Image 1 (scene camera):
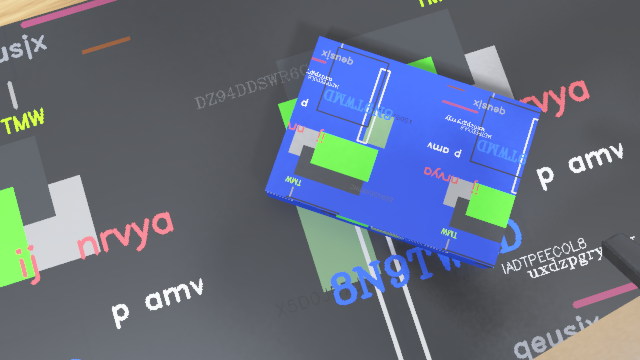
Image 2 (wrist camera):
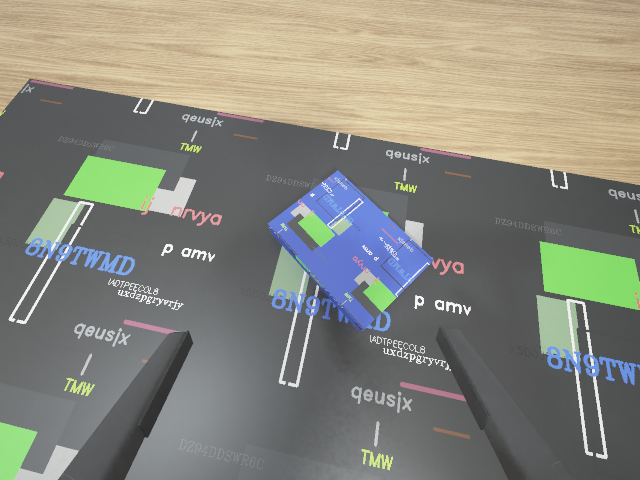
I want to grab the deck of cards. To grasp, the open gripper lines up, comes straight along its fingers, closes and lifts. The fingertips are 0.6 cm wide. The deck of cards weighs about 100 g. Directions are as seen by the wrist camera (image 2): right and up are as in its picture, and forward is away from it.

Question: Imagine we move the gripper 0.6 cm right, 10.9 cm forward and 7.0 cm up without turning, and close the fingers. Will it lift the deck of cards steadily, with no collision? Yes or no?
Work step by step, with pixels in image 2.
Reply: Open fingertips: (269, 191) and (381, 190)
Their height above the table: 1.6 cm
Way in: clear.
The fingers overlap it by 0.9 cm from their tips.
They meet a corner or a slope.
That's too steep for friction to hold.
Answer: No
